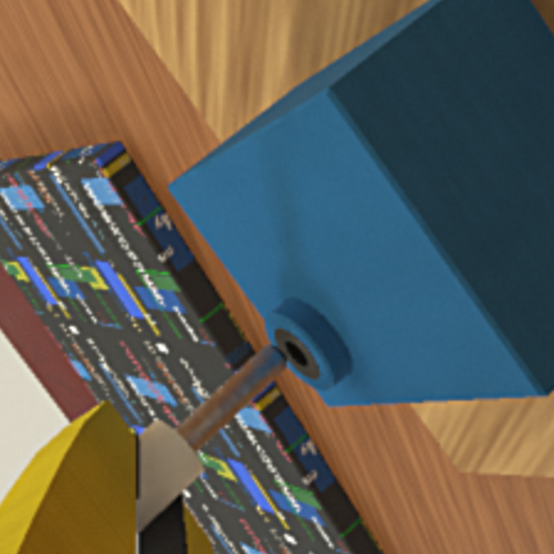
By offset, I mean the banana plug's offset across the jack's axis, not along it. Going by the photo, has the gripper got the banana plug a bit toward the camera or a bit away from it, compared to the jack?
A bit away from the camera, 1.7 mm.
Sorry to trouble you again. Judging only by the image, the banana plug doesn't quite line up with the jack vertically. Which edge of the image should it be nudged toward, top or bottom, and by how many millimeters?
Bottom, 1.5 mm
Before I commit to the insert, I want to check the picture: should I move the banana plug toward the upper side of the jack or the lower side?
Move it toward the lower side in the picture.
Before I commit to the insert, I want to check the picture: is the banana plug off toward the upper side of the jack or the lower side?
It's off toward the upper side in the picture.
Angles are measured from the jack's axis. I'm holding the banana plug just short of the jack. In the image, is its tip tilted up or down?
Up
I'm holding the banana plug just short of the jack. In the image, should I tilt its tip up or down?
Down
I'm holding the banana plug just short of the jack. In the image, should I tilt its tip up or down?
Down
